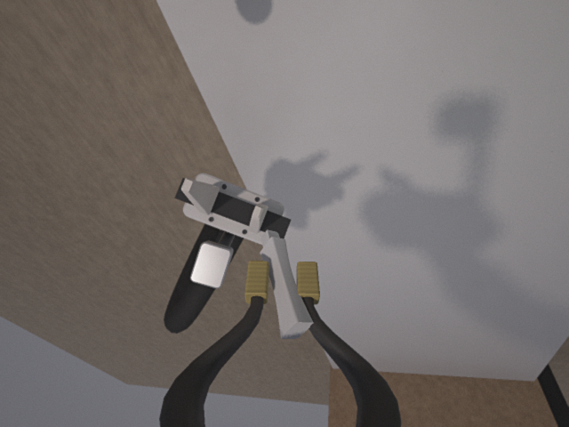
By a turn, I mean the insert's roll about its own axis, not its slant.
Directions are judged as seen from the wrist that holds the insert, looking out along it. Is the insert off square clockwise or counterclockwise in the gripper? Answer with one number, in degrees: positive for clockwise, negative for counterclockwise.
30
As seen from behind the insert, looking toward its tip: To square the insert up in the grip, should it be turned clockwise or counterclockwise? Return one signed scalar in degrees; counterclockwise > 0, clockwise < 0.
30
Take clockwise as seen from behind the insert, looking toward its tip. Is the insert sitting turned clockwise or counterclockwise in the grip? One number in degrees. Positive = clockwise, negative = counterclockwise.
30
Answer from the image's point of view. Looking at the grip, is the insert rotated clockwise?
Yes
